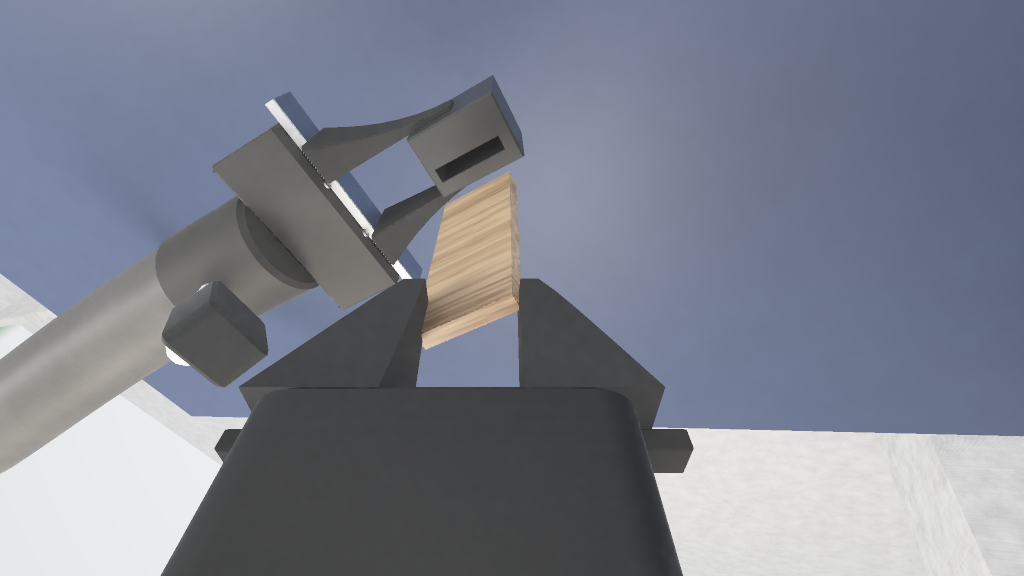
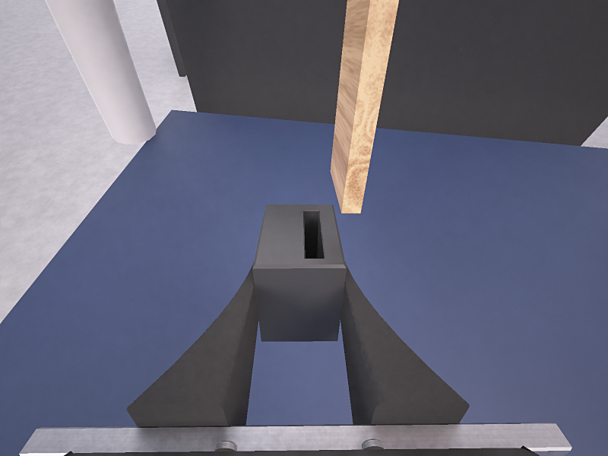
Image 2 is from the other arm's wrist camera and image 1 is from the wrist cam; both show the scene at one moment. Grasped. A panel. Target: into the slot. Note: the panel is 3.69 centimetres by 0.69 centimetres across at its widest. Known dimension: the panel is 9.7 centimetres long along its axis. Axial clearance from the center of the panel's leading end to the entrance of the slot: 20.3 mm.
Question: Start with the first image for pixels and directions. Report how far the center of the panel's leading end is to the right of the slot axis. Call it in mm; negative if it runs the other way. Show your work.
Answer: Tip at (480, 194), slot at (469, 159)
Gap along the axis ≈ 20.3 mm
Pushed straight in, it lands at (481, 179)
Its miss has a component of 14.5 px to the right
Scale that way ≈ 1.91 px/mm
Offset = 14.5 / 1.91 = 7.6 mm
Answer: 7.6
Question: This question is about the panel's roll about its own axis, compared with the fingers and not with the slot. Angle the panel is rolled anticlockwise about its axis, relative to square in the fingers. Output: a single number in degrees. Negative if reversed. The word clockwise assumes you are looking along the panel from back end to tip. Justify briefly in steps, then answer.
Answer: Across its tip, its midline runs from (449, 210) to (512, 177)
Square in the fingers, that would run from (443, 194) to (517, 194)
So it's rolled about 29° anticlockwise
Answer: 29
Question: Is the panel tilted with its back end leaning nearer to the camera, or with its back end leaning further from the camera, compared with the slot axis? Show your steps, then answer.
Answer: If it were straight, the panel would be seen about 23° from end-on
It's seen about 25° from end-on
Its back end leans 25 - 23 = 2° further from the camera, so its tip points nearer to the camera
Answer: further
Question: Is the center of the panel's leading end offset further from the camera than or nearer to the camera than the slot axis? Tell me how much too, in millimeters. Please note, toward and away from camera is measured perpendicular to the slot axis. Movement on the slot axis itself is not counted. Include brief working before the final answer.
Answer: The first image: tip at (480, 194), slot at (469, 159)
The second image: tip at (343, 189), slot at (312, 231)
Let g be the gap along the axis, d the offset away from the first image's camera, and s the offset to the right in the first image
s ≈ 7.6 mm
In the first image it looks 15.0 mm out along the axis: 0.32 g + 0.95 d - 0.05 s = 15.0
In the second image it looks 17.4 mm out along the axis: 0.83 g - 0.31 d + 0.46 s = 17.4
Solving: g = 20.3 mm, d = 9.4 mm
Answer: 9.4 mm further
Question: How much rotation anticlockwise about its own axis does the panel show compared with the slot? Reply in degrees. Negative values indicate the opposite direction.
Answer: 1
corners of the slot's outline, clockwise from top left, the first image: (435, 170), (498, 136), (505, 149), (443, 182)
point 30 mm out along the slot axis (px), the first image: (466, 181)
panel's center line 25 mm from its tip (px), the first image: (477, 217)
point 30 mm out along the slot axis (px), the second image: (314, 167)
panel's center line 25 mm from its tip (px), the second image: (351, 127)
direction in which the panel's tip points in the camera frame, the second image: [-0.04, 0.82, 0.57]
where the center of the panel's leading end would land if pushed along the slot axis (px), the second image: (339, 230)
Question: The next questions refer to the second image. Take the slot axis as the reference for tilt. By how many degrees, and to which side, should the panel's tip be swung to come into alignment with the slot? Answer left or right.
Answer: 2 degrees, right
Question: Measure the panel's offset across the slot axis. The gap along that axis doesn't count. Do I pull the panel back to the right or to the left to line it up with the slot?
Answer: left
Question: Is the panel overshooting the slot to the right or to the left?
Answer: right
